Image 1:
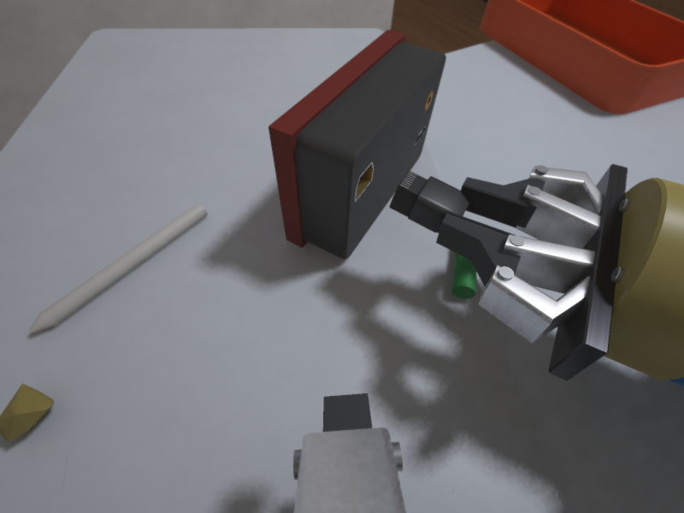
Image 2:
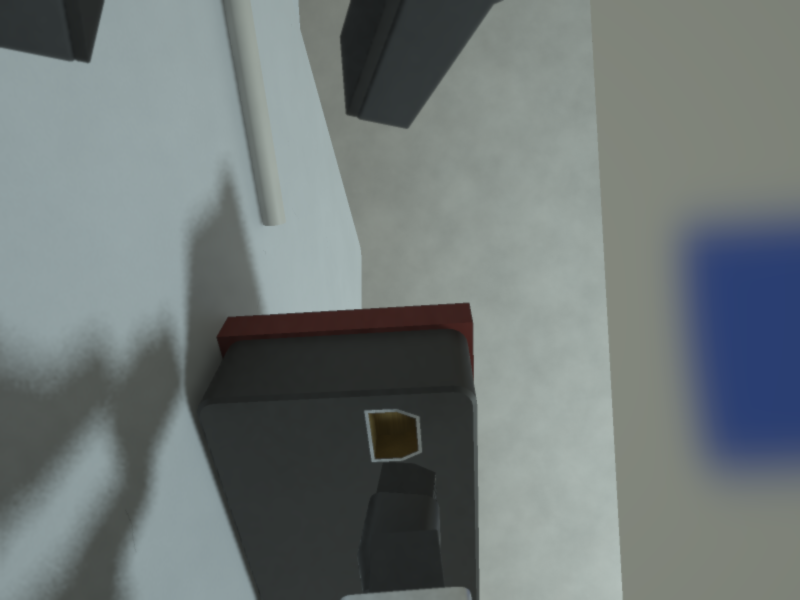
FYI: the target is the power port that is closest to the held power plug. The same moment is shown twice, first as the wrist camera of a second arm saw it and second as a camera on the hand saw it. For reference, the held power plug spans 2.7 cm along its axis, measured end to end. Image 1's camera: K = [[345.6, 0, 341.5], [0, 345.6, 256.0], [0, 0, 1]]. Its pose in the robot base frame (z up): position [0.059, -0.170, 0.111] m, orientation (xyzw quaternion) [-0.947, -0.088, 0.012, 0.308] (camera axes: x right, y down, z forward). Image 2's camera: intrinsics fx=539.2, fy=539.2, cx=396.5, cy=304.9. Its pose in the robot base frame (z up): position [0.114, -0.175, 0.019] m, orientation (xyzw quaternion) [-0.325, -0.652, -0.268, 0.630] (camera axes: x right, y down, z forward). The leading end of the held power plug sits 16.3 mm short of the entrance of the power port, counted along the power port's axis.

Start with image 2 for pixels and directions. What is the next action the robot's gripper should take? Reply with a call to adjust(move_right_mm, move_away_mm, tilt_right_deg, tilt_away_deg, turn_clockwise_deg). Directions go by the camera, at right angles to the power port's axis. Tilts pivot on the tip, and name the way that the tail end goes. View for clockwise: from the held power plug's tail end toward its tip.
adjust(-4.1, 0.6, 7, -1, -1)
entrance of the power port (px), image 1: (364, 180)
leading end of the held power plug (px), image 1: (400, 187)
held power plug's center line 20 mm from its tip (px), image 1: (443, 209)
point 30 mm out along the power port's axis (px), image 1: (428, 206)
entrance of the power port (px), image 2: (394, 435)
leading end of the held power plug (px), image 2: (410, 487)
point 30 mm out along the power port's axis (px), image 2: (389, 543)
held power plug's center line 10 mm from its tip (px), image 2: (405, 525)
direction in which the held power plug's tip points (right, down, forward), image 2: [0.14, -0.50, 0.85]
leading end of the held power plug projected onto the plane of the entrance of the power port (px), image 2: (411, 434)
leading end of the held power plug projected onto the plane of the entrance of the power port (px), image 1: (365, 173)
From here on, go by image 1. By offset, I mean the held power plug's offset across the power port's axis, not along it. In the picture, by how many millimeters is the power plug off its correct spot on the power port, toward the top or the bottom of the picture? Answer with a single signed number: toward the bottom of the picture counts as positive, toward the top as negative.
-2.9 mm
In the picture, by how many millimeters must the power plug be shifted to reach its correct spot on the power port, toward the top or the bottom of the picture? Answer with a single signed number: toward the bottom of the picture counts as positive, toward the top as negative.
+2.9 mm
